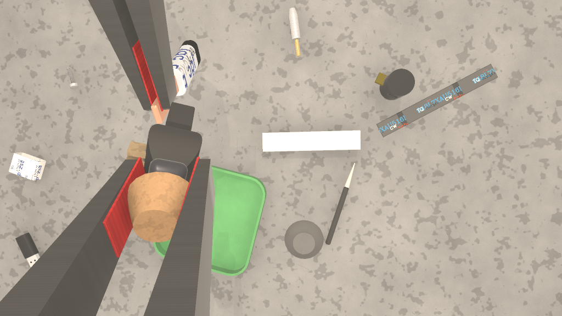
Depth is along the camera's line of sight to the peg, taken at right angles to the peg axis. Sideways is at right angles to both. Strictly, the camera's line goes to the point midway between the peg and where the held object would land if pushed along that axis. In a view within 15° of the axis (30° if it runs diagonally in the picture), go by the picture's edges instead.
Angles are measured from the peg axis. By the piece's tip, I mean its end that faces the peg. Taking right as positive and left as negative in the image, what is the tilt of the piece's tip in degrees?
-5°
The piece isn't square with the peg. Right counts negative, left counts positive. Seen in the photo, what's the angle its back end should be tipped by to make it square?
5°
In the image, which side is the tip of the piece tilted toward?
Left
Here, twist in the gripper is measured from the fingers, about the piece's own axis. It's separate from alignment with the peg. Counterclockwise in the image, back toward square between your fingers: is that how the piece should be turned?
Yes
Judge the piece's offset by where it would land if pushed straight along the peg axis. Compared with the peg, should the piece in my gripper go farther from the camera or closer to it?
It should go farther from the camera.
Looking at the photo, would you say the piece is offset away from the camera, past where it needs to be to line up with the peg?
No
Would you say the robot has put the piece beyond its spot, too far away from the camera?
No
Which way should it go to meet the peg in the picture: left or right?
Left
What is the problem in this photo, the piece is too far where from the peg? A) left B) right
B
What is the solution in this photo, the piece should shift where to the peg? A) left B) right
A
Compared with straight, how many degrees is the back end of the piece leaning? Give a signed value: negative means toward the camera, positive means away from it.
-4°
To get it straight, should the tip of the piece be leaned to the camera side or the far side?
Lean it 4° to the camera side.
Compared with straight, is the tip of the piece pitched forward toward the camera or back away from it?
The tip is pitched back away from the camera.
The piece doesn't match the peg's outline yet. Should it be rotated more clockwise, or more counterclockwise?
It should be rotated more counterclockwise.
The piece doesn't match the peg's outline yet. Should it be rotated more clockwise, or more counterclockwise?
It should be rotated more counterclockwise.
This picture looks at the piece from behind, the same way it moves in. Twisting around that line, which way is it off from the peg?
Clockwise.
